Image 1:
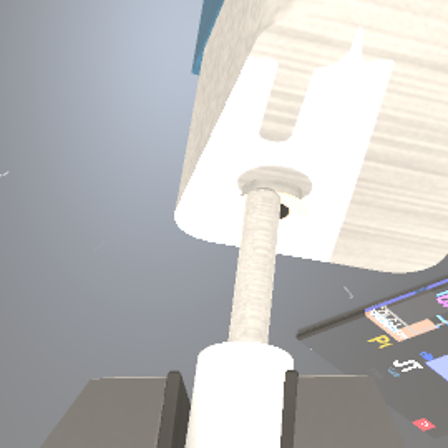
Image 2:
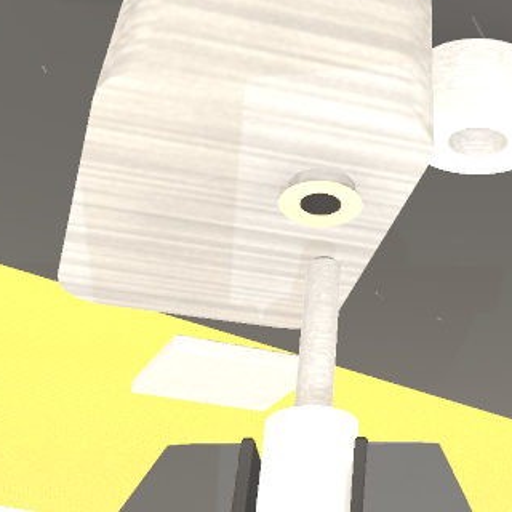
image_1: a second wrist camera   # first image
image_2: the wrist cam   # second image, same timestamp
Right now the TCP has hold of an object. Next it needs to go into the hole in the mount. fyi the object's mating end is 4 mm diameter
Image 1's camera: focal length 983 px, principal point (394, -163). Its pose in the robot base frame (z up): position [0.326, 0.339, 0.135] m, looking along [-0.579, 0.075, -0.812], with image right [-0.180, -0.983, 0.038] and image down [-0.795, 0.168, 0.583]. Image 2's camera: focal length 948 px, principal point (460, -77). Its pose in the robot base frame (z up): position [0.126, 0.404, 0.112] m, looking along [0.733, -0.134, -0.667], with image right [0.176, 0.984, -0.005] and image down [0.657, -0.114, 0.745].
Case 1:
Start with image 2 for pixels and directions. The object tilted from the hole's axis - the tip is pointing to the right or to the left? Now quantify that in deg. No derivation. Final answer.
0°
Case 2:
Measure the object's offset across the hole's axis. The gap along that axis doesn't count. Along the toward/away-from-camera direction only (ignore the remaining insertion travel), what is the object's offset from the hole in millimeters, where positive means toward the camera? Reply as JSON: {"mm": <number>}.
{"mm": -8.5}
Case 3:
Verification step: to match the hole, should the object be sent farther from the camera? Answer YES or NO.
NO
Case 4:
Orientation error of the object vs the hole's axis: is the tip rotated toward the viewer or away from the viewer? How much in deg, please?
0°
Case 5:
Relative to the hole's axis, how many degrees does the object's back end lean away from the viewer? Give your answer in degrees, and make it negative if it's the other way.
0
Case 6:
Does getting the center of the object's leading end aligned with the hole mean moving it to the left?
Yes
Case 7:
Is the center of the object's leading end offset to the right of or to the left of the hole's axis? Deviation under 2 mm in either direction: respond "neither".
neither
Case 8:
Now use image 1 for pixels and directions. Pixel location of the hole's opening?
(270, 210)
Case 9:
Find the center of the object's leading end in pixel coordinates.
(264, 193)
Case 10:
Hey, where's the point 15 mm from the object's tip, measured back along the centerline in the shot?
(249, 329)
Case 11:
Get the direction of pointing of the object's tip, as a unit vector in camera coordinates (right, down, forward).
[0.00, -0.67, 0.75]
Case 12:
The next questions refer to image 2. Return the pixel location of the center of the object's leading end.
(324, 262)
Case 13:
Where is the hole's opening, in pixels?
(320, 204)
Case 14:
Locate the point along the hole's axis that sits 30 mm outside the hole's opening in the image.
(296, 500)
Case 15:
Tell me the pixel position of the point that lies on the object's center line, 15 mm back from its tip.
(314, 394)
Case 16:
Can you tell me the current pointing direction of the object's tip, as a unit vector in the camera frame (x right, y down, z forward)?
[-0.04, -0.67, 0.74]
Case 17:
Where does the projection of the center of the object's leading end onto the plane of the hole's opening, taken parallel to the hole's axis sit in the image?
(325, 243)
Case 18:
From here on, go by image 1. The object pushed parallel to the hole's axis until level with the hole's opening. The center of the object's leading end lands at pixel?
(266, 174)
